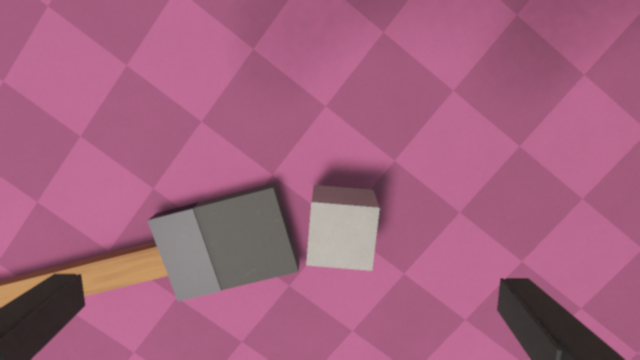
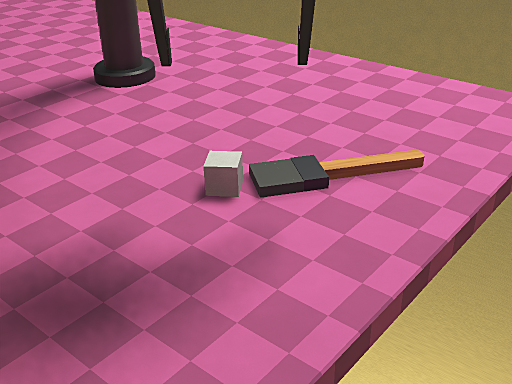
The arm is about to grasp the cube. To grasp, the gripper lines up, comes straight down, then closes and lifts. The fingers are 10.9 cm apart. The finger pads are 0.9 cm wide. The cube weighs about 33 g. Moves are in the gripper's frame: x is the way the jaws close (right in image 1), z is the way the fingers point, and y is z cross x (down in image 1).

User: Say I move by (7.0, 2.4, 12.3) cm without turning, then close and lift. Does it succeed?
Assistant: No.

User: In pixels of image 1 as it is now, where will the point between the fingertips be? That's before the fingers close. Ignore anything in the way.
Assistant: (440, 223)

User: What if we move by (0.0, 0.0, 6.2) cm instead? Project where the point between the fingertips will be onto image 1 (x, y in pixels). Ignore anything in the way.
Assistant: (302, 217)

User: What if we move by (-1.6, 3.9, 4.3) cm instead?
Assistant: (256, 333)

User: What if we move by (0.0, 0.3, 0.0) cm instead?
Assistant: (289, 303)
